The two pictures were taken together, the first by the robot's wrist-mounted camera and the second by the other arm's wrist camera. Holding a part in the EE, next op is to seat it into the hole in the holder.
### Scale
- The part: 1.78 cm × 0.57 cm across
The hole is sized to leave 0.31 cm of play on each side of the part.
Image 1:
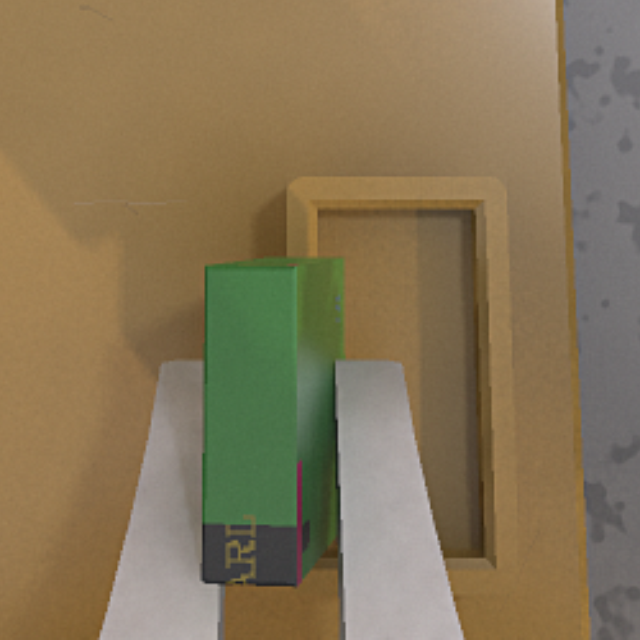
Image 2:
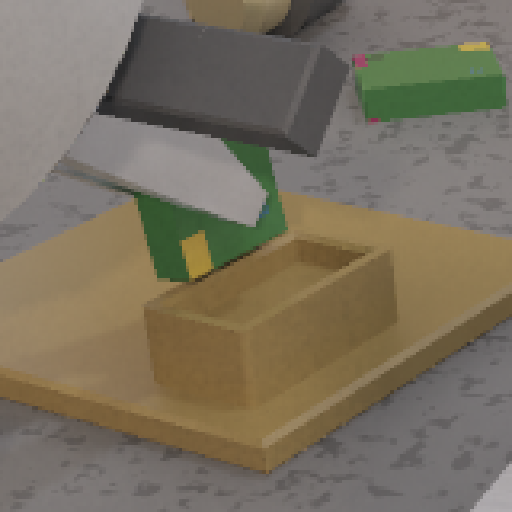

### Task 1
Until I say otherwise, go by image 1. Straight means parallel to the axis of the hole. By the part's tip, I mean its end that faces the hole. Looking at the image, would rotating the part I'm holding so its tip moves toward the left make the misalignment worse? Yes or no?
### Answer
No
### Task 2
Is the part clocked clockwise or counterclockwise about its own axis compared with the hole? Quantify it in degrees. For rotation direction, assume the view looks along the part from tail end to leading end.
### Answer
0.0 degrees
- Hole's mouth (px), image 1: (399, 379)
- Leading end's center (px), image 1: (306, 387)
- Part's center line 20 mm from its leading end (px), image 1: (258, 416)
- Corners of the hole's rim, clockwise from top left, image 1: (317, 208), (476, 208), (486, 559), (319, 559)
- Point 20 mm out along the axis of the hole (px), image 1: (420, 409)
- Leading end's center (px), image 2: (223, 255)
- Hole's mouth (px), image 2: (269, 275)
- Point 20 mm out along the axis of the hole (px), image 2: (250, 120)
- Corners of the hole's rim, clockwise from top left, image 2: (166, 302), (295, 233), (369, 249), (241, 321)
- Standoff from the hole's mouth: 1 mm
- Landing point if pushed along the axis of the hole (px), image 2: (225, 266)
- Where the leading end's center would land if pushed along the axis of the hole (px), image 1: (306, 385)
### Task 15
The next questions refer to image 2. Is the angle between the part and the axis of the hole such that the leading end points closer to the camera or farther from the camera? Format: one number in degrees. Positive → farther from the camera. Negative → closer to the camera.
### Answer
-6.6
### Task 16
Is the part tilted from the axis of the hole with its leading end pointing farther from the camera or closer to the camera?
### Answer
Closer
